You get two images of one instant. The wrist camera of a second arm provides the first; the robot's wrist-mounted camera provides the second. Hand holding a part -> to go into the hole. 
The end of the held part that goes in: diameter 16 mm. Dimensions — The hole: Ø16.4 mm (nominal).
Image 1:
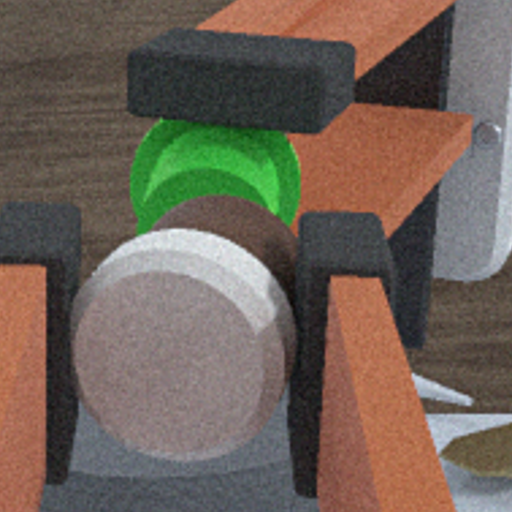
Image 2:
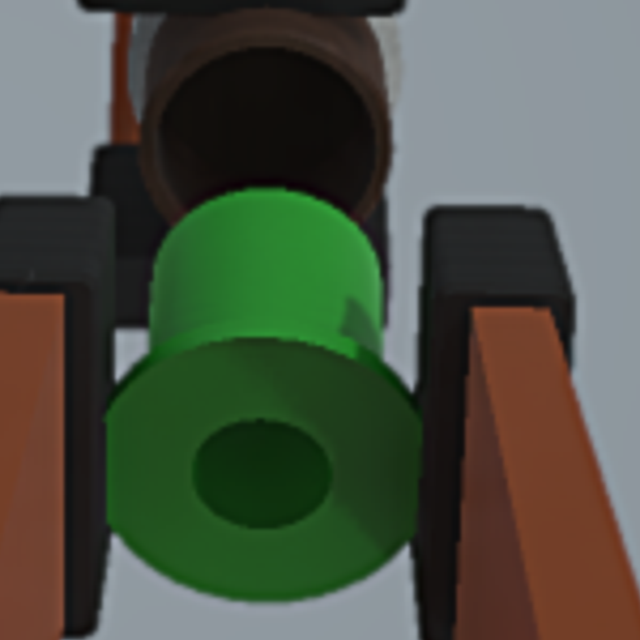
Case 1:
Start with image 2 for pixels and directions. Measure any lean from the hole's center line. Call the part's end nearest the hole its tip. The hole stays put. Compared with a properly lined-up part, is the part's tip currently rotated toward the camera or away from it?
The tip is rotated 9.6° toward the camera.

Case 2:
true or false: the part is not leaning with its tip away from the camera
true

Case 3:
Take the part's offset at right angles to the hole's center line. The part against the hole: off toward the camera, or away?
away

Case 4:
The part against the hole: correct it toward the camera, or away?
toward the camera
